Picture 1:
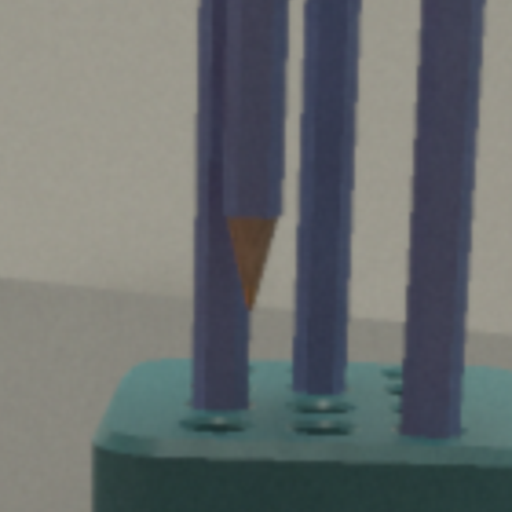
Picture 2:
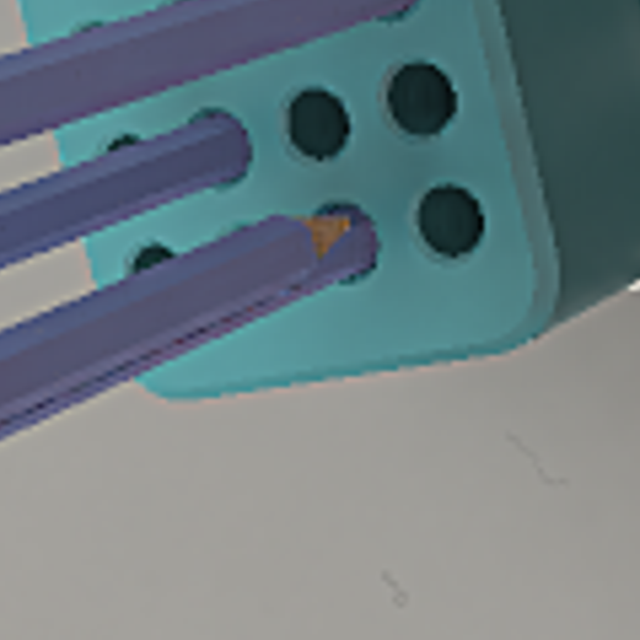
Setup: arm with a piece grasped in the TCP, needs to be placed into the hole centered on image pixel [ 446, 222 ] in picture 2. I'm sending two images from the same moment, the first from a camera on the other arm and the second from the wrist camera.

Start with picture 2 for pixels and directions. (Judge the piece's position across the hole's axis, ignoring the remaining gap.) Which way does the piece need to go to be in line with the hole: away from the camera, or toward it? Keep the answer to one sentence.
It needs to go toward the camera.

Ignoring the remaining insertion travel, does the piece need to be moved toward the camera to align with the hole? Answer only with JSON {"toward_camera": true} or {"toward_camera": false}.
{"toward_camera": true}

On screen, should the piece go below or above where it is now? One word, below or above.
below

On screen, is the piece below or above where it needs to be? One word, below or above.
above

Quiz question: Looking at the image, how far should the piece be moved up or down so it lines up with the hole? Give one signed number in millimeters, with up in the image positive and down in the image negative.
-4.1 mm
